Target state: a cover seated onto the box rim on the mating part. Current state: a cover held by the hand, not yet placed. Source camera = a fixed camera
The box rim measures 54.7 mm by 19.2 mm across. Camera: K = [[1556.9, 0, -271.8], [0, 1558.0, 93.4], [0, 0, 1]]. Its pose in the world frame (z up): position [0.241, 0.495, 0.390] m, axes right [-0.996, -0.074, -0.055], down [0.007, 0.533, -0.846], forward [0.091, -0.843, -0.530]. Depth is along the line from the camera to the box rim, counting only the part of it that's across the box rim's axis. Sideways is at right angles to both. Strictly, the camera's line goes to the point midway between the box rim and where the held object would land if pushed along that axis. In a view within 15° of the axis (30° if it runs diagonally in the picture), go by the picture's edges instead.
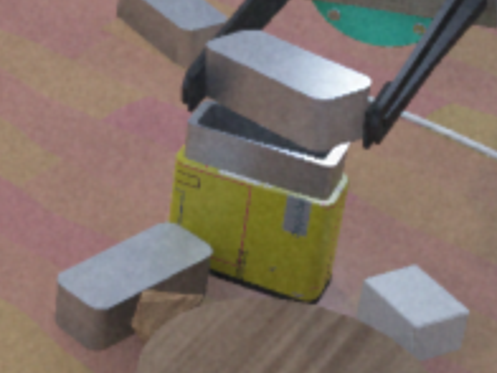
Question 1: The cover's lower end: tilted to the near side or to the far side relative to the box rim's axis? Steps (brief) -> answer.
If it were straight, the cover would be seen about 58° from end-on
It's seen about 64° from end-on
Its rear end leans 64 - 58 = 6° to the far side, so its lower end points to the near side
=> Near side

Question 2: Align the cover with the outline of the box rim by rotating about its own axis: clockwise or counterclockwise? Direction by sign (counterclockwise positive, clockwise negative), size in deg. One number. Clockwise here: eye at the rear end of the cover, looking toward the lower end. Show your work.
Across its lower end, its midline runs from (255, 122) to (309, 104)
Matched to the box rim, that would run from (270, 127) to (294, 100)
So it's rolled about 29° clockwise
=> 29

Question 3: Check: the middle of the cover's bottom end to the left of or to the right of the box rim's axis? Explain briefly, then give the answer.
Lower end at (282, 113), box rim at (266, 131)
Gap along the axis ≈ 12.3 mm
Pushed straight on, it lands at (278, 142)
Its miss has a component of 12.5 px right
Scale that way ≈ 2.89 px/mm
Offset = 12.5 / 2.89 = 4.3 mm
=> Right

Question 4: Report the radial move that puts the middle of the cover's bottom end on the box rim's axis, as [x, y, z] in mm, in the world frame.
[2.4, -7.0, 0.0]

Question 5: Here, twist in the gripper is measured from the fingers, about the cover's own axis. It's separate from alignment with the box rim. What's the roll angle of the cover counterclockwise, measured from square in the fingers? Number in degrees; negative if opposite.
-28

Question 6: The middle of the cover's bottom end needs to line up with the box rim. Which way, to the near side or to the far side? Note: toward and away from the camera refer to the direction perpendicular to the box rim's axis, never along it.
Far side

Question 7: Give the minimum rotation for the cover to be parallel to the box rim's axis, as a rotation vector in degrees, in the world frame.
[-7, -3, 0]

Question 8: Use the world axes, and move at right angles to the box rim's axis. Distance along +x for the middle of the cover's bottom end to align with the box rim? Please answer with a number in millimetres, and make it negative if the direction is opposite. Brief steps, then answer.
Move right ≈ -4.3 mm, along [-0.96, 0.29, 0.00]
Move to the far side ≈ 6.0 mm, along [-0.29, -0.96, 0.00]
x: -4.3 × -0.96 + 6.0 × -0.29 = 2.4 mm
=> 2.4

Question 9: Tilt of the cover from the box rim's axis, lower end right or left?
Right

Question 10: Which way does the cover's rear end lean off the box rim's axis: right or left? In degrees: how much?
Left, 5°

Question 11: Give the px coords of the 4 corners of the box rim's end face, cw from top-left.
(205, 98), (350, 140), (333, 166), (185, 122)

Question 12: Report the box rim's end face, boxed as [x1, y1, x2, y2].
[185, 98, 350, 166]

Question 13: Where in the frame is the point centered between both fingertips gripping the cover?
(275, 112)

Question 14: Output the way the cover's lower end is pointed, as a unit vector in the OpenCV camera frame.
[0.09, 0.90, 0.42]

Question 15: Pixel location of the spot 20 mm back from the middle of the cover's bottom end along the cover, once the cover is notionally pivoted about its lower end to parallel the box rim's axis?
(290, 66)
